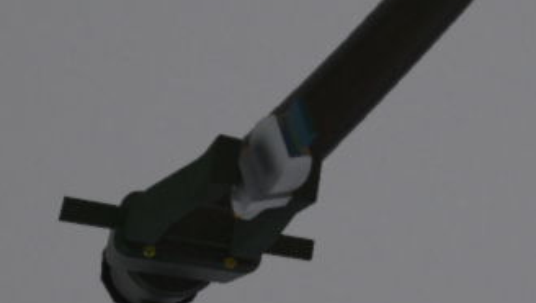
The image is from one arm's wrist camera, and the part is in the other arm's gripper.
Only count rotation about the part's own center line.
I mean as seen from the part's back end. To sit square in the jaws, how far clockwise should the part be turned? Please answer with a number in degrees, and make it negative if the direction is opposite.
-22
